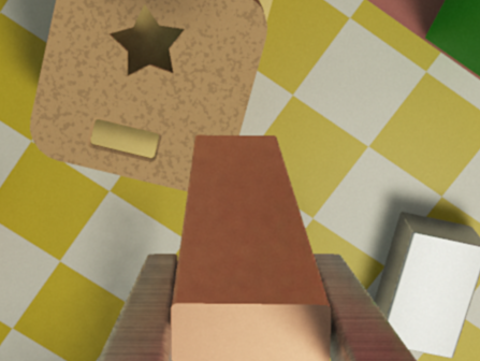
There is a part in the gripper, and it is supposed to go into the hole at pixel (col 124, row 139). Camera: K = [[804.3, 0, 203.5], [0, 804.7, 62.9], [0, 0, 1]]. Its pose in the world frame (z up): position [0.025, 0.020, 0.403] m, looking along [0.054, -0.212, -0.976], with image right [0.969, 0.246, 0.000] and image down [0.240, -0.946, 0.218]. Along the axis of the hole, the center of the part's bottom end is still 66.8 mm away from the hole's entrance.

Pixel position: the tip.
(235, 151)
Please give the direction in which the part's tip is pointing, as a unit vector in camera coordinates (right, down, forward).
[0.02, -0.13, 0.99]
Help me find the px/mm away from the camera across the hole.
2.5
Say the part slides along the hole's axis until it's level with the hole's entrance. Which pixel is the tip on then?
(229, 93)
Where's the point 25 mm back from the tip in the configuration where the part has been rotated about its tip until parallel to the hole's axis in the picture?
(239, 181)
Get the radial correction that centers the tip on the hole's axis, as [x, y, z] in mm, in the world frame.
[-34.2, -27.5, 0.0]
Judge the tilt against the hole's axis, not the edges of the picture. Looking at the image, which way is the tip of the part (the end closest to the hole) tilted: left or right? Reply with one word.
right
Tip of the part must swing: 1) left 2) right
1
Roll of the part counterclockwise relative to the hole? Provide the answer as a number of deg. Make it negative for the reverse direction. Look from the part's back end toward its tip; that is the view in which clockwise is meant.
14.3
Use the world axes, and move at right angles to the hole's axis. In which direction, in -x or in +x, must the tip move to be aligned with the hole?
-x
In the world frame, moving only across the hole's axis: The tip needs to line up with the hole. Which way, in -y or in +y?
-y
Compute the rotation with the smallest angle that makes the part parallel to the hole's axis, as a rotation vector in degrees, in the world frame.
[5, 2, 0]
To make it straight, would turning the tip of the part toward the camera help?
Yes
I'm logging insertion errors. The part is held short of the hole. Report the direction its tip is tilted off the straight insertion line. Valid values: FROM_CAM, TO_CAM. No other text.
FROM_CAM
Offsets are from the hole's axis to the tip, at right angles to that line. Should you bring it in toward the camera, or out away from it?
Out away from it
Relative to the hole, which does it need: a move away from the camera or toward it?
away
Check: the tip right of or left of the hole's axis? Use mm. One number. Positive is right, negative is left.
37.5
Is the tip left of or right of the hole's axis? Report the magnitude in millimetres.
Right, 37.5 mm
